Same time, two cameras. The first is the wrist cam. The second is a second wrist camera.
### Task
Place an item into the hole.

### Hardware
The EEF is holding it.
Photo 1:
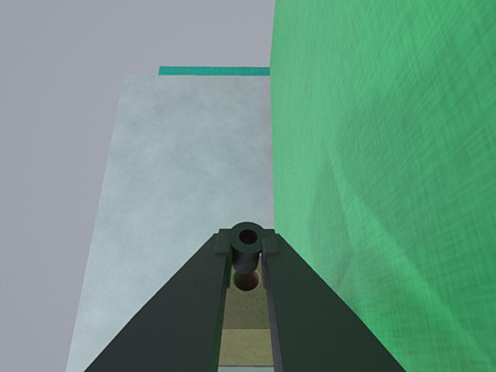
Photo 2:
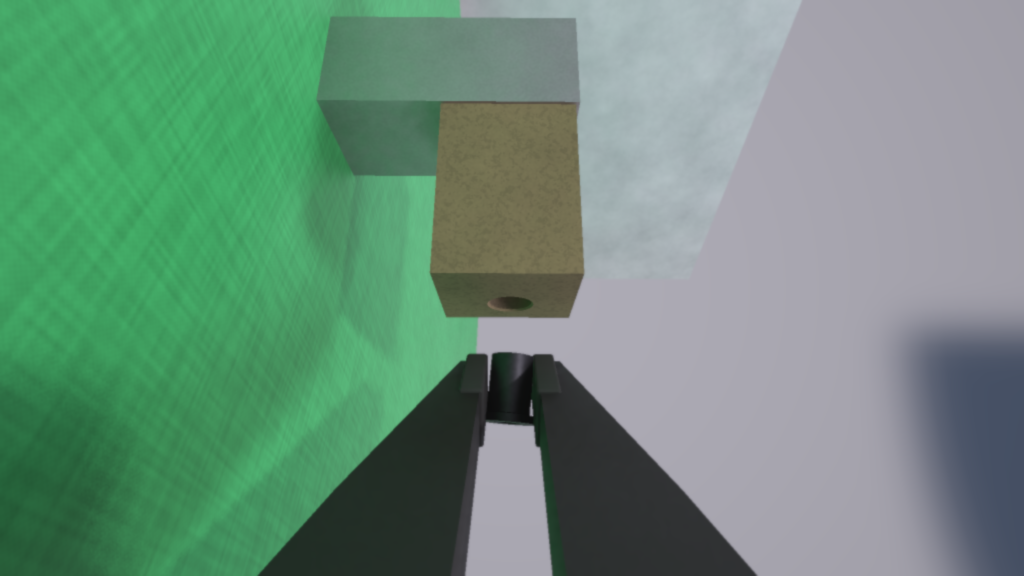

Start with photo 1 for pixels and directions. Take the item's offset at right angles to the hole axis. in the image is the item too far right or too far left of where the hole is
too far left
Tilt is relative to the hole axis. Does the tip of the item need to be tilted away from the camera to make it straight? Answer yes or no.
yes
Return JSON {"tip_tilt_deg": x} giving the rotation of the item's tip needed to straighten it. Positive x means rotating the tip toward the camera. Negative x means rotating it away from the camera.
{"tip_tilt_deg": -3}
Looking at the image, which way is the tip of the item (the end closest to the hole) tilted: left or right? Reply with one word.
left
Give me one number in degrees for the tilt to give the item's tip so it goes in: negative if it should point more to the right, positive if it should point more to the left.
-4°
